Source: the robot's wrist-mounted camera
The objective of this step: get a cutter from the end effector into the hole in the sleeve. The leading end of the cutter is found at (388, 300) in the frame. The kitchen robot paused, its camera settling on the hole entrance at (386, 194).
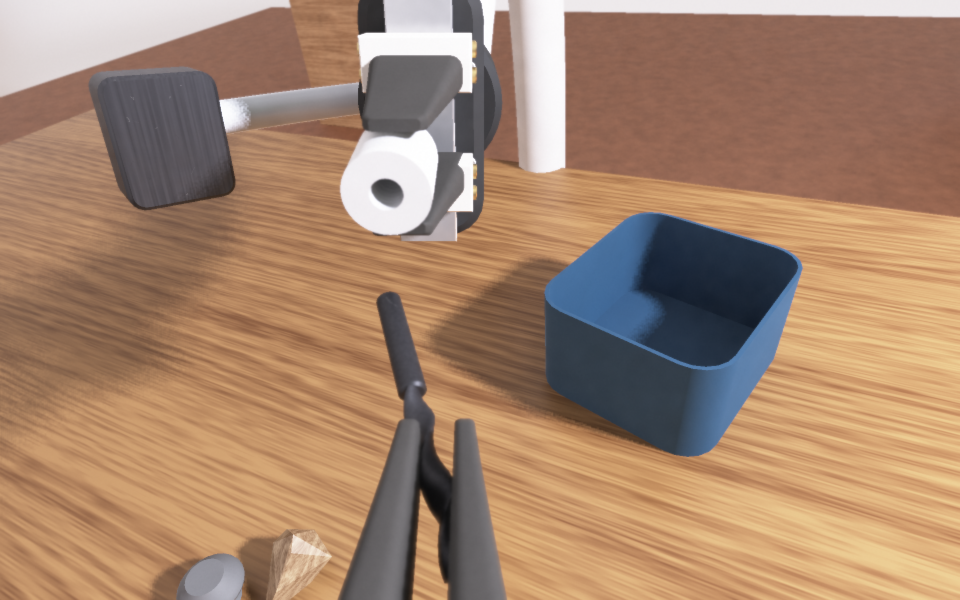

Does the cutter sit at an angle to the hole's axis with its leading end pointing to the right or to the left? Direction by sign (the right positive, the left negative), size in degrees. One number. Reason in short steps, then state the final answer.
Leading end at (388, 300)
50 mm back along its center line: (429, 454)
If it were straight, that would be at (356, 450)
The difference has a component of 72.8 px to the right
At about 5.14 px/mm, that's 72.8 / 5.14 = 14.2 mm
Its rear end leans asin(14.2 / 50) = 16° that way, so its leading end points to the left
So: -16
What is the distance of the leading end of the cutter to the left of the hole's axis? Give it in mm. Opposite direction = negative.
-6.5
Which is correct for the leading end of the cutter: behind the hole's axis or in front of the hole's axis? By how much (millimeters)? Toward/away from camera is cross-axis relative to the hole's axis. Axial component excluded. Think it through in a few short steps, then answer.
Leading end at (388, 300), hole at (386, 194)
Gap along the axis ≈ 1.7 mm
Pushed straight in, it lands at (388, 296)
Its miss has a component of 97.9 px away from the viewer
Scale that way ≈ 3.43 px/mm
Offset = 97.9 / 3.43 = 28.5 mm
So: Behind, 28.5 mm
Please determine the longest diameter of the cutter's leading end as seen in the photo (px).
20 px
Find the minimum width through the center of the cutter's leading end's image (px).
15 px
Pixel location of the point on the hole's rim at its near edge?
(390, 178)
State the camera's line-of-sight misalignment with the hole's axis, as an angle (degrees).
26°
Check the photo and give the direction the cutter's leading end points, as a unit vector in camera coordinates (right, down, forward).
[-0.28, -0.61, 0.74]
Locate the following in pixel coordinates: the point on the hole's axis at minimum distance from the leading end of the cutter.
(385, 197)
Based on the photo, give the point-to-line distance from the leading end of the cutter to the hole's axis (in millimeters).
29.3 mm
